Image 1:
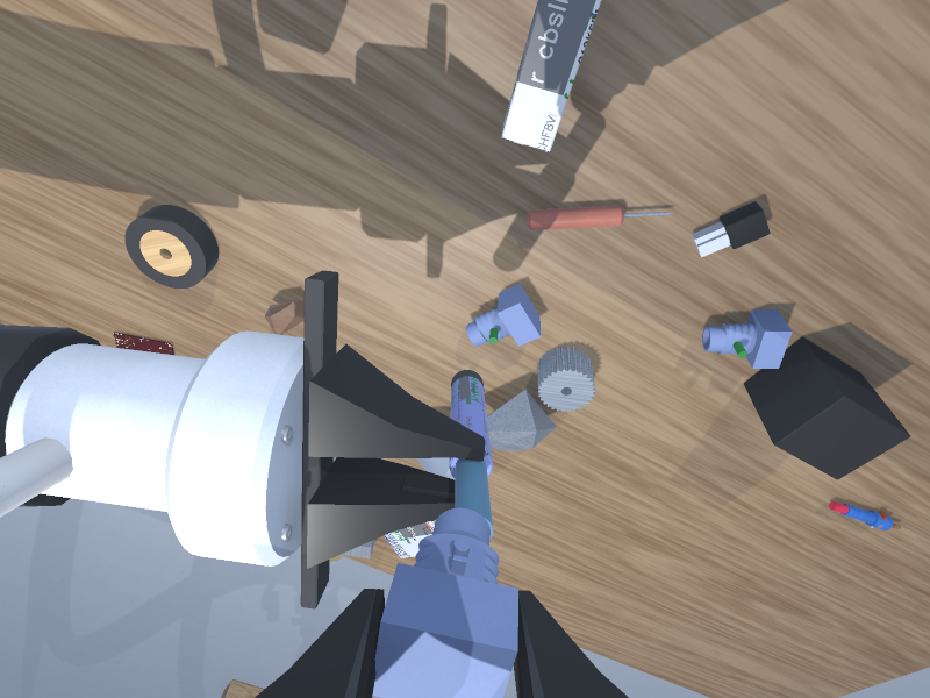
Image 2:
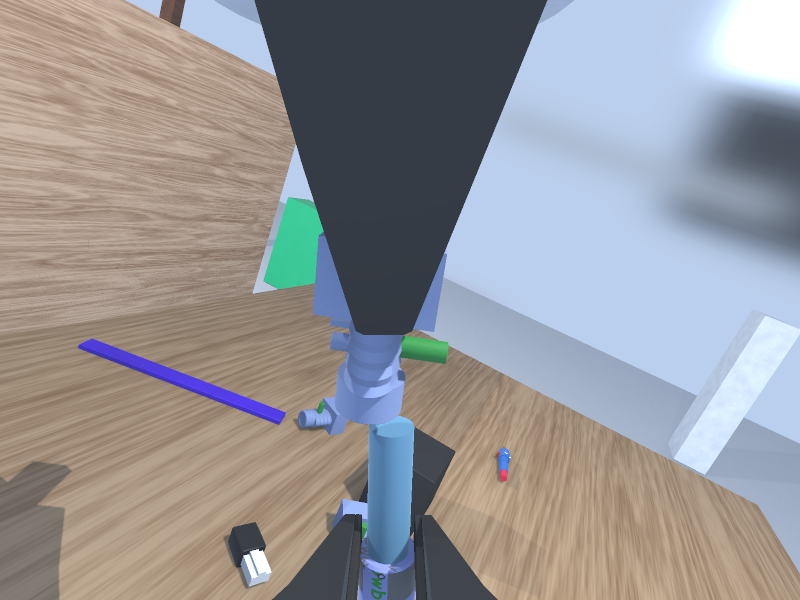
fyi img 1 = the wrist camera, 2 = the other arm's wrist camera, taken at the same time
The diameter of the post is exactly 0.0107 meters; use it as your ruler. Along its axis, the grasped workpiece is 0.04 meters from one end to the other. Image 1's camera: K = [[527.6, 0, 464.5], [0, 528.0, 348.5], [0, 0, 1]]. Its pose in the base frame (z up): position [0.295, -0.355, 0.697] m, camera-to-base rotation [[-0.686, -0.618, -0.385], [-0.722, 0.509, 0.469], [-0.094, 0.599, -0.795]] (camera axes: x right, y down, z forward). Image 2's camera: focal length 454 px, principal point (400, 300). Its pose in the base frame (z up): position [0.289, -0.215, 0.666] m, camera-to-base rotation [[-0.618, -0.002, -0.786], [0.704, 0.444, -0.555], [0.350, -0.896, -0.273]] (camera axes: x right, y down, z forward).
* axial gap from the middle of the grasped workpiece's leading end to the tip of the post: 6.8 mm
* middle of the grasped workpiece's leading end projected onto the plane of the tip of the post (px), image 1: (462, 513)

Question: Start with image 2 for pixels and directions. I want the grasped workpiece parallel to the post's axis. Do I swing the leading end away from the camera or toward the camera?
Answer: toward
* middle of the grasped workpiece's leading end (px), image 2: (367, 405)
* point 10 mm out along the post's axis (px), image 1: (475, 556)
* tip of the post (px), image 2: (391, 425)
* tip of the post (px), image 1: (473, 531)

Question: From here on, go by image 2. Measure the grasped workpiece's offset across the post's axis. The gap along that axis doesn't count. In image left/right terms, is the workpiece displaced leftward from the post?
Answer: Yes
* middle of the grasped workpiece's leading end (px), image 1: (462, 529)
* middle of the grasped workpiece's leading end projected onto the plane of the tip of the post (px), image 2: (367, 433)

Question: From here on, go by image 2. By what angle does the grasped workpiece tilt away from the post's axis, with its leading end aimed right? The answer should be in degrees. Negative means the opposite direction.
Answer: -5.5

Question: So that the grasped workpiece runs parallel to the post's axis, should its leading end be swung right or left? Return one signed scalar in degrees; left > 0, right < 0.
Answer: -5.5

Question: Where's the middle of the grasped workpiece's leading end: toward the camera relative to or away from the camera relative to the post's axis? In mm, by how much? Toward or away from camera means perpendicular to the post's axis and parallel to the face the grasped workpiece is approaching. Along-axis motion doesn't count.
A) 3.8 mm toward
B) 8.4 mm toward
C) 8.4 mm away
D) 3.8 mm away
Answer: A

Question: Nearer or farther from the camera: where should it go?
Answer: farther
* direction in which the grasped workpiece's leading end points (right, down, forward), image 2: [-0.13, 0.94, 0.32]
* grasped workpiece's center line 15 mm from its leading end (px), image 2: (375, 345)

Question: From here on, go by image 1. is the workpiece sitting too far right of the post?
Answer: no

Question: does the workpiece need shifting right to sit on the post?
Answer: yes
